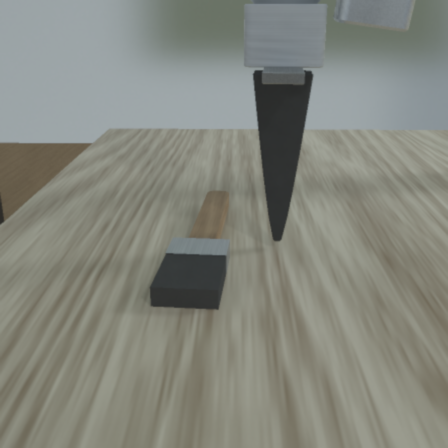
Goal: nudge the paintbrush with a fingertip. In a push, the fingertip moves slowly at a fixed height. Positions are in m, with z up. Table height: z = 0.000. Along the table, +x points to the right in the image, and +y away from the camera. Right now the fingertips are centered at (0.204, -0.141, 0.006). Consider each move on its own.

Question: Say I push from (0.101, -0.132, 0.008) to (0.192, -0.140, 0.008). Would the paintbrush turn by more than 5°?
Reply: Yes

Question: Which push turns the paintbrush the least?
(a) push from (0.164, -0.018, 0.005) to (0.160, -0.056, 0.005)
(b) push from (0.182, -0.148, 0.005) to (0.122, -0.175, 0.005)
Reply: (a)

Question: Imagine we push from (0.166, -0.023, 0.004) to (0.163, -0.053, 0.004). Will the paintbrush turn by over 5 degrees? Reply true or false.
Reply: false

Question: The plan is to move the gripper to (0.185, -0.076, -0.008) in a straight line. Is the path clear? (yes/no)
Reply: no

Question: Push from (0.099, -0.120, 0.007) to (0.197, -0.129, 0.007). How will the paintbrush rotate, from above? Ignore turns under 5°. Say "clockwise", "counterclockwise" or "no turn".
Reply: clockwise

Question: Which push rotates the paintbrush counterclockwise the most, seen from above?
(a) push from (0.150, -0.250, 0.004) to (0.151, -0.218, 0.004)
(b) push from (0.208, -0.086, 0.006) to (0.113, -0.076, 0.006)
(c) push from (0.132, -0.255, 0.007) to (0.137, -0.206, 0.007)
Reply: (b)

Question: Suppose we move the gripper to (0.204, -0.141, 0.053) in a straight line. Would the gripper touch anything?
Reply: No.

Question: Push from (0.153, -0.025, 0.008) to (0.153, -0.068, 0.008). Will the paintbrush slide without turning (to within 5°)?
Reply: Yes.

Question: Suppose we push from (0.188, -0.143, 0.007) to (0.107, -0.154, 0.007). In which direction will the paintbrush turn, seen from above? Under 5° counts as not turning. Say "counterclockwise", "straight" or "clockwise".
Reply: counterclockwise

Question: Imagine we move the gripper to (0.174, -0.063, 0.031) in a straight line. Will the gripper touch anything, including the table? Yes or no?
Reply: No

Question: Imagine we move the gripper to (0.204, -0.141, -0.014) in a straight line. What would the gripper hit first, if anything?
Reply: The table

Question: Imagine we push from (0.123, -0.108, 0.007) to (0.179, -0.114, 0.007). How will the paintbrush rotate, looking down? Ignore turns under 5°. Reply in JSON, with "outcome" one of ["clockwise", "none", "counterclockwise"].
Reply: {"outcome": "clockwise"}

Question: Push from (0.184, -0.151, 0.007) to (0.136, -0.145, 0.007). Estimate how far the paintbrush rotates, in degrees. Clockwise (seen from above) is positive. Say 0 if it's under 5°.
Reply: -18

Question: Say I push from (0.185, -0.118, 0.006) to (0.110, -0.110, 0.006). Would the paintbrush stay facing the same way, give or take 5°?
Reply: No

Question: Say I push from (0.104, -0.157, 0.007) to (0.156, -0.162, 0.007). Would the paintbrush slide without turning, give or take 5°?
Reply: No.
